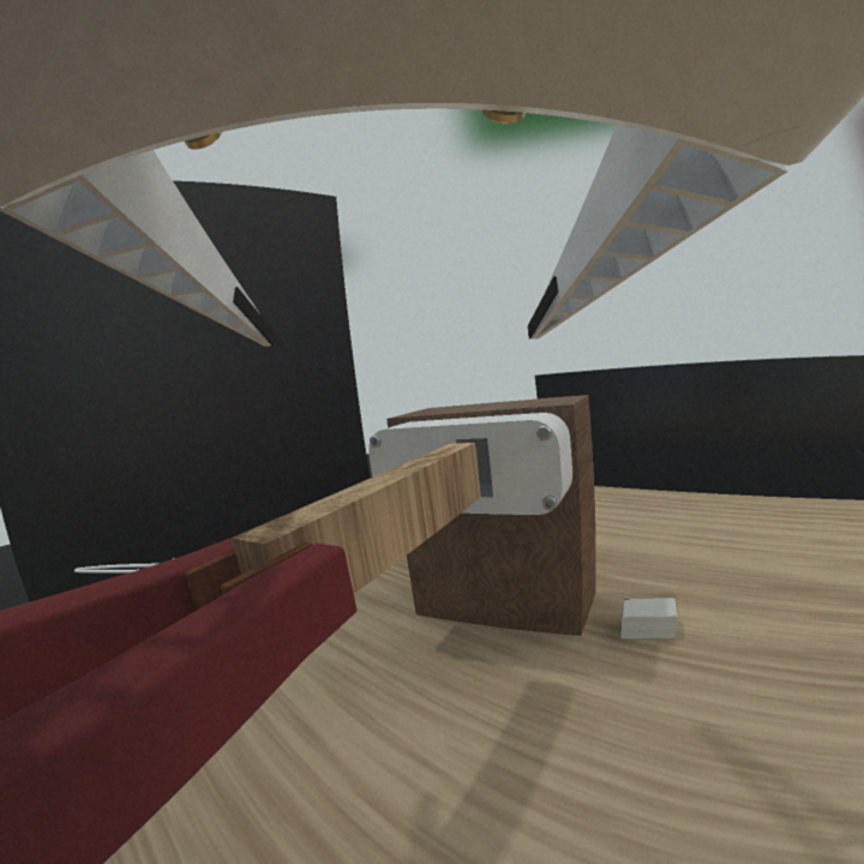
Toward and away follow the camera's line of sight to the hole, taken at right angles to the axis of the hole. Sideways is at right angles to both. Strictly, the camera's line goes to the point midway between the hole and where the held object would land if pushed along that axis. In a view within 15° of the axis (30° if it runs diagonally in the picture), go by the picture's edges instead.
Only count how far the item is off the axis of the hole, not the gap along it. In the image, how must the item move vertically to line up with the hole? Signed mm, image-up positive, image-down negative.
-1 mm
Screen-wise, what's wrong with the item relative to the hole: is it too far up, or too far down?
It's too far up on the screen.
